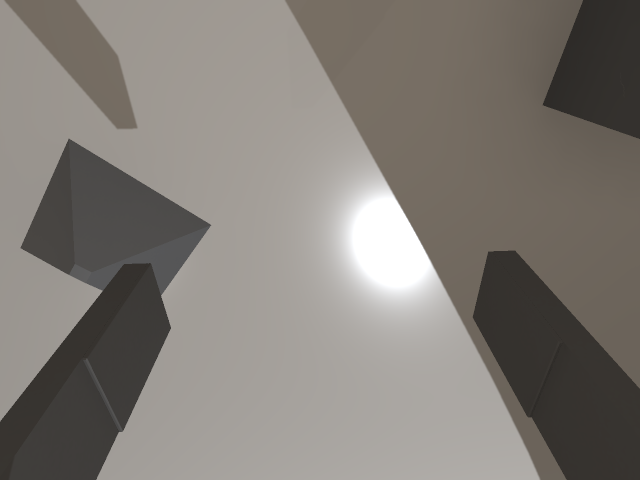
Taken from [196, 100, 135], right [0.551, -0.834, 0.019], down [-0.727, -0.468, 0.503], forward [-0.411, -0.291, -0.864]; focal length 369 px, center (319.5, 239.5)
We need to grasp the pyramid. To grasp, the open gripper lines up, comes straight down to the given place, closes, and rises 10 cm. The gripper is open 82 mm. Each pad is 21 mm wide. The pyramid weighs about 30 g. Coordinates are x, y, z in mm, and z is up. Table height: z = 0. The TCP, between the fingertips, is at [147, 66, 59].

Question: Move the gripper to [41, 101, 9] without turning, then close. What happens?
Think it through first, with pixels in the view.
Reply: Open fingertips: [40, 348] and [217, 341]
Their height above the table: 9 mm
Way in: clear.
Between the pads: nothing. They close 14 mm to the side of it.
Answer: The fingers miss it, and close on air.

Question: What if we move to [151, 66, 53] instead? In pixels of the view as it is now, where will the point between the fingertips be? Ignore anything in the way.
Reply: [327, 267]

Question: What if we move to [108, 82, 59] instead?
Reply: [198, 357]

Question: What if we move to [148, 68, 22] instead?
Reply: [313, 218]

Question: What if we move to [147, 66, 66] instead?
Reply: [320, 307]

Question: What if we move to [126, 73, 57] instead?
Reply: [257, 327]

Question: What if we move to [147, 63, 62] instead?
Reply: [330, 302]

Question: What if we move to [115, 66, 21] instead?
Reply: [272, 286]
